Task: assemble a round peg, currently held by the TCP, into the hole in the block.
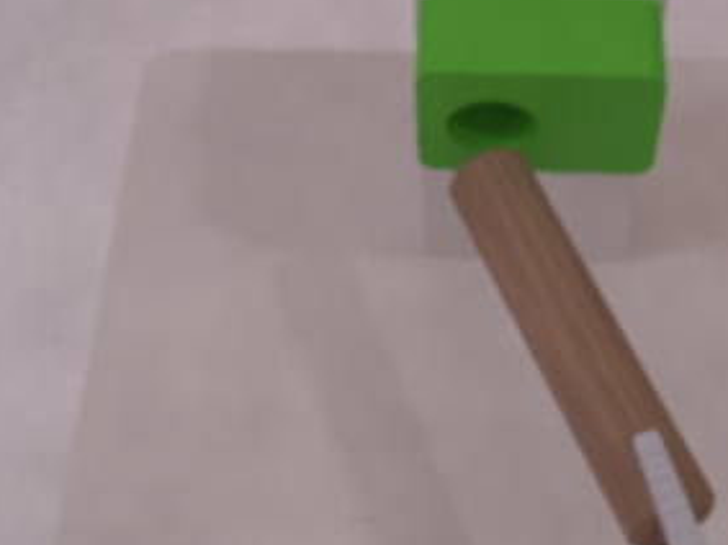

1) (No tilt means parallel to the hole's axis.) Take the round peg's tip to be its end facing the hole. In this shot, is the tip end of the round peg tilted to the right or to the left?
It's tilted to the left.

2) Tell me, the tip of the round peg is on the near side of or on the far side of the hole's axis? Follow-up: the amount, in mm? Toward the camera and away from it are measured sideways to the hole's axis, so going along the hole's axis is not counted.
13.3 mm to the far side

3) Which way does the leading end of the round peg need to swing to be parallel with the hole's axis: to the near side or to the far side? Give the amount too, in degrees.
1.9° to the near side

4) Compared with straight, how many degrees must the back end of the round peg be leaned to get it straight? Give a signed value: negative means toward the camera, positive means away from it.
+1.9°

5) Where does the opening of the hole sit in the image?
(491, 127)

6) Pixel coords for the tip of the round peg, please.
(484, 171)

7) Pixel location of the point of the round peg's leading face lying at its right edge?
(516, 159)

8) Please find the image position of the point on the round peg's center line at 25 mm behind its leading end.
(518, 234)

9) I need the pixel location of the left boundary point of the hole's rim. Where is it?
(445, 126)

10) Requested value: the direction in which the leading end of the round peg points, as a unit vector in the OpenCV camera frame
[-0.40, -0.68, 0.61]

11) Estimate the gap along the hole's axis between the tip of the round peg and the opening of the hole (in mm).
7.9

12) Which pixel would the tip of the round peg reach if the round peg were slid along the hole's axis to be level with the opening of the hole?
(484, 149)

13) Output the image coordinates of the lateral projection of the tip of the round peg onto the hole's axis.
(491, 149)

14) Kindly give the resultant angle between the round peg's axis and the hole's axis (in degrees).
25.7
